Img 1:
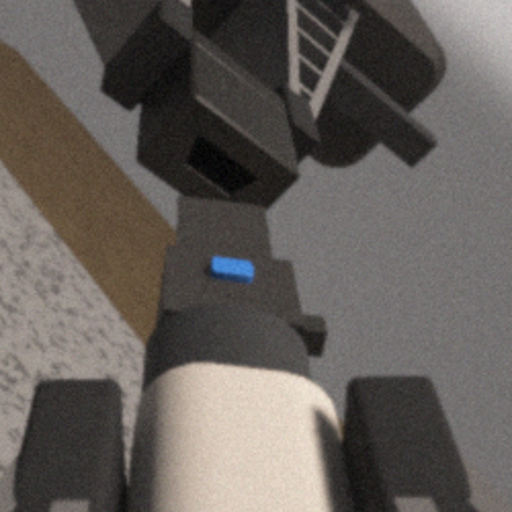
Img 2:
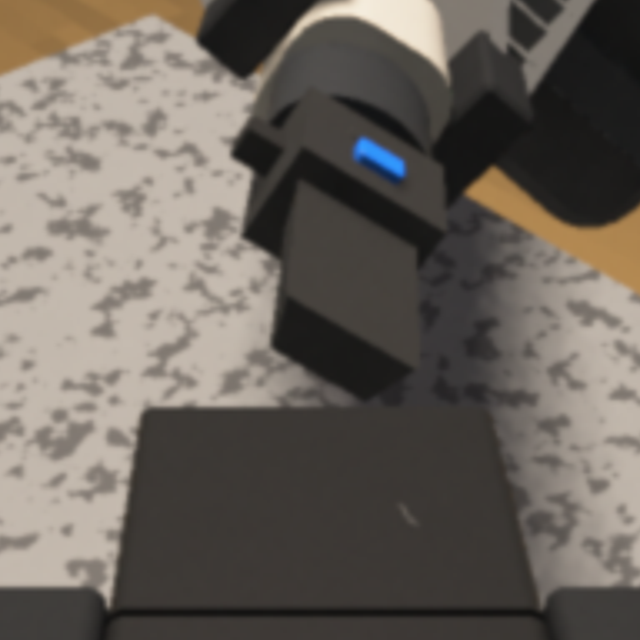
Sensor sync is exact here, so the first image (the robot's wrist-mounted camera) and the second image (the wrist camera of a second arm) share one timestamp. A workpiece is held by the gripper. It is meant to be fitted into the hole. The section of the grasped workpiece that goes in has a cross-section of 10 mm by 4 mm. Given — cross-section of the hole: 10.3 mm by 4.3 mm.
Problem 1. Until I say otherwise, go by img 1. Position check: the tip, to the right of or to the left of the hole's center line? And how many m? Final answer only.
Left, 0.0003 m
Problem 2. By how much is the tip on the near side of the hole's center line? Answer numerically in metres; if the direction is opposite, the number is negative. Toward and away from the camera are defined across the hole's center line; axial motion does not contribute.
0.0021
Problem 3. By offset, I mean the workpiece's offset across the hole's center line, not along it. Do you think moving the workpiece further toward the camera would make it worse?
Yes
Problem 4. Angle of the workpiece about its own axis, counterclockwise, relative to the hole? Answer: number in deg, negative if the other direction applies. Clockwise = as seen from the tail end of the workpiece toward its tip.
32
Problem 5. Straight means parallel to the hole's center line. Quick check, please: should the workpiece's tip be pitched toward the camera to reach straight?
Yes
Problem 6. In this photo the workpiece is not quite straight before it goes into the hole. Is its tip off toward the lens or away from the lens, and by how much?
Away from the lens, 5°
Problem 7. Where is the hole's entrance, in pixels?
[218, 168]
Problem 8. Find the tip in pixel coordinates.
[218, 215]
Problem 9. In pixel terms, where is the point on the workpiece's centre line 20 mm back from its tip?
[223, 306]
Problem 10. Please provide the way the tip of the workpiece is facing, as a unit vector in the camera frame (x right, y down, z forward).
[0.01, -0.44, 0.90]
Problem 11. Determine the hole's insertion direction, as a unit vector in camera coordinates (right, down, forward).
[0.00, -0.53, 0.85]
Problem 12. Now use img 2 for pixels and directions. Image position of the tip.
[335, 355]
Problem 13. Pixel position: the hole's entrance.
[314, 502]
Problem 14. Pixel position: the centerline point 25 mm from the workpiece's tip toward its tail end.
[346, 188]
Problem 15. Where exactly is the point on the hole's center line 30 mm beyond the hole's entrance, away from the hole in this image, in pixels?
[304, 275]
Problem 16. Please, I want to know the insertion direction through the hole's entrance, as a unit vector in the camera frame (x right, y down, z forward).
[0.00, 0.45, -0.89]
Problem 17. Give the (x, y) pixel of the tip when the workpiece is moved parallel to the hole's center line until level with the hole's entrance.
[345, 482]
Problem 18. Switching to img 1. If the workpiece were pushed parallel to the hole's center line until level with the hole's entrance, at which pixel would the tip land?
[214, 155]
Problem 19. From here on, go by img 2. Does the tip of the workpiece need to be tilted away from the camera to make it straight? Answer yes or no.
no
